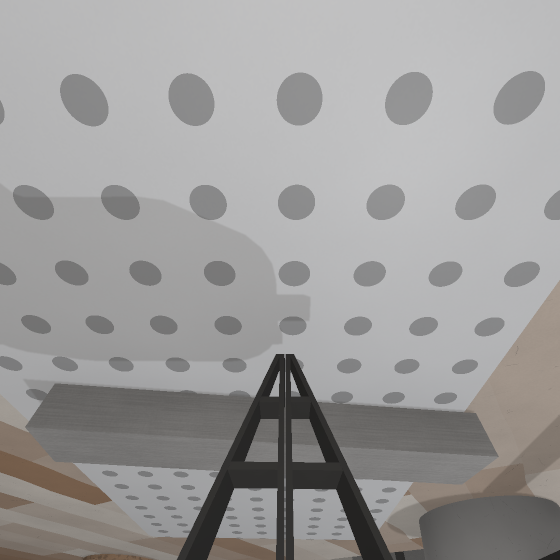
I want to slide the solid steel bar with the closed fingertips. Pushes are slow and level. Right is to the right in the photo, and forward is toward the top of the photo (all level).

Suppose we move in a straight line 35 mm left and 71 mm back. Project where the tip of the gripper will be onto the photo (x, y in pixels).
(217, 442)

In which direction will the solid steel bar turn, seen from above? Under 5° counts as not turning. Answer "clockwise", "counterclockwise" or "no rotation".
counterclockwise

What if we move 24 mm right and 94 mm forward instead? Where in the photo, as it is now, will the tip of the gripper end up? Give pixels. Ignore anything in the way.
(412, 58)
